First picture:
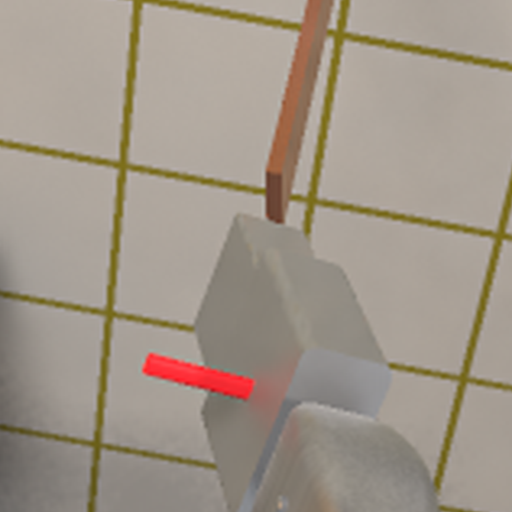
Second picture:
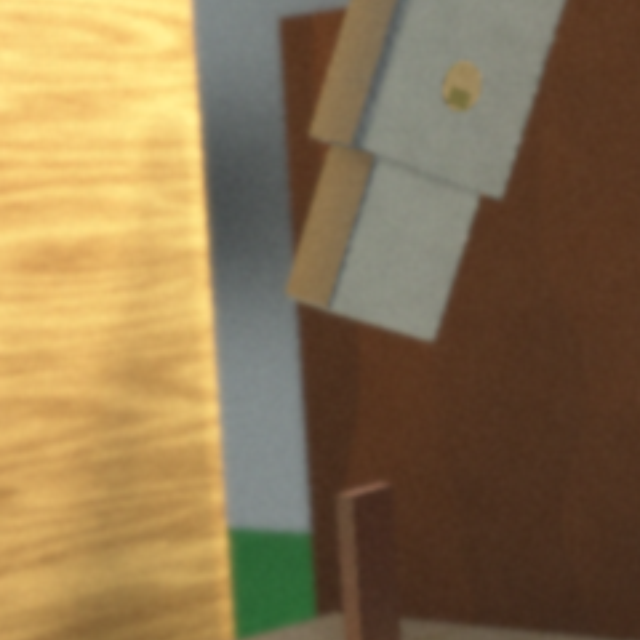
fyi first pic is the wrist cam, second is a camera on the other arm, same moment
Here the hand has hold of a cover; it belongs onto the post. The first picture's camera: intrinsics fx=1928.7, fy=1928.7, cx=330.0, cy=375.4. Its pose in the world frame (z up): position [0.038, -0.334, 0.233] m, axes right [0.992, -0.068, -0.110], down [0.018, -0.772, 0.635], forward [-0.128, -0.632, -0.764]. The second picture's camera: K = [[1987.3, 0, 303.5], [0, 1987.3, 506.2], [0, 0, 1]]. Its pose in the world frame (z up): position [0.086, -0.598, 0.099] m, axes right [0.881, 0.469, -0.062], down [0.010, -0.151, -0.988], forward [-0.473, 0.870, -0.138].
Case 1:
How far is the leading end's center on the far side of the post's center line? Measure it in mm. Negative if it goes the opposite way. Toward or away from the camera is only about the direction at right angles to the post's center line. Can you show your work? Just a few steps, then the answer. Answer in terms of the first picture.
The first picture: leading end at (248, 279), post at (274, 202)
The second picture: leading end at (359, 319), post at (364, 489)
Let g be the gap along the axis, d the offset away from the first picture's camera, and s the offset to the right in the first picture
s ≈ -0.7 mm
In the first picture it looks 7.6 mm out along the axis: 0.58 g + 0.81 d = 7.6
In the second picture it looks 15.0 mm out along the axis: 0.99 g - 0.1 d - 0.09 s = 15.0
Solving: g = 15.0 mm, d = -1.3 mm
Answer: -1.3

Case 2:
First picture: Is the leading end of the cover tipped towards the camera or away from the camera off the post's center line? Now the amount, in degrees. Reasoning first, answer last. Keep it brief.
Leading end at (248, 279)
30 mm back along its center line: (305, 435)
If it were straight, that would be at (195, 498)
The difference has a component of 69.6 px towards the camera
At about 9.01 px/mm, that's 69.6 / 9.01 = 7.7 mm
Its tail end leans asin(7.7 / 30) = 15° that way, so its leading end points away from the camera
Answer: 15 degrees away

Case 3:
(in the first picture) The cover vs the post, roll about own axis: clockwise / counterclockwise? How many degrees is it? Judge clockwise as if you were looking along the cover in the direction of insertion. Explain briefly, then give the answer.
Across its leading end, its midline runs from (213, 269) to (282, 288)
Matched to the post, that would run from (211, 282) to (285, 276)
So it's rolled about 22° clockwise
Answer: 22 degrees clockwise

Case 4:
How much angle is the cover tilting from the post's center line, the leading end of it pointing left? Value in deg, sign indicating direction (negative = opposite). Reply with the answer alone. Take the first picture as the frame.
14
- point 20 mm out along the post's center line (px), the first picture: (245, 325)
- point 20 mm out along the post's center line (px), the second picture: (351, 261)
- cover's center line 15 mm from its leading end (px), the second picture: (411, 153)
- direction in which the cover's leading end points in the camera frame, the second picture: [-0.30, 0.95, 0.12]
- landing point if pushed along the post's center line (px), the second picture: (369, 487)
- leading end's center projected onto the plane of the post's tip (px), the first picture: (269, 189)
